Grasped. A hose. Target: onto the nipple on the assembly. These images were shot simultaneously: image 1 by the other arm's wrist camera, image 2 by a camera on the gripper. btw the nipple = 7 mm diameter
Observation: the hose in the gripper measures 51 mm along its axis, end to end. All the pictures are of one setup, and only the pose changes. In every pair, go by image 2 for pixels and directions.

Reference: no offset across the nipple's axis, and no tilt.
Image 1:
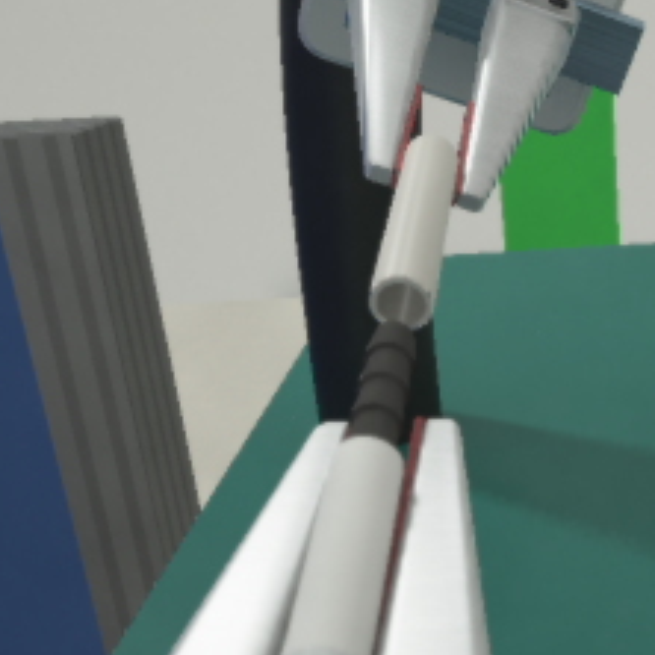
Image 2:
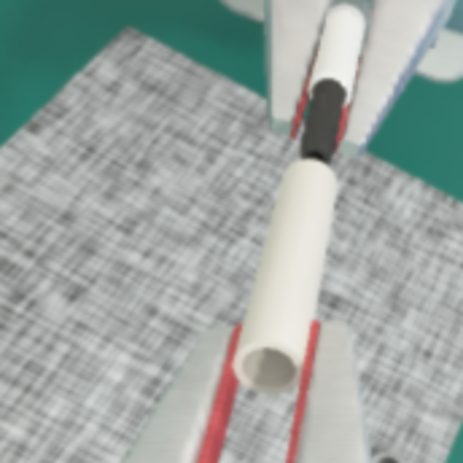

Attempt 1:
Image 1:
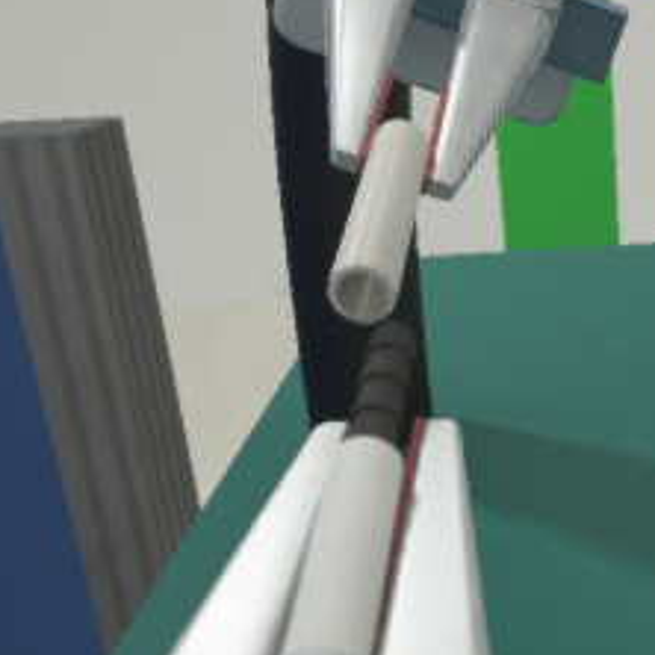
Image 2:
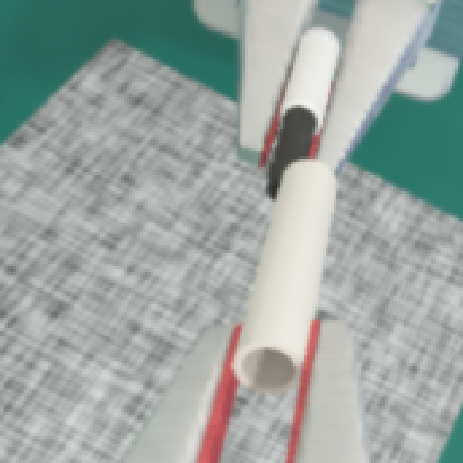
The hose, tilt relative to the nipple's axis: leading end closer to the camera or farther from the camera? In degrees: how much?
0°
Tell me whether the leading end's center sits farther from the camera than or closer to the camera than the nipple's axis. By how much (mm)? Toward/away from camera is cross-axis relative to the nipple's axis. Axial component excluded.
closer, 5.1 mm
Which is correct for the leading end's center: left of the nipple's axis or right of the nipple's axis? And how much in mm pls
right, 4.4 mm
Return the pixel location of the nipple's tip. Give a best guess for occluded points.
[282, 191]
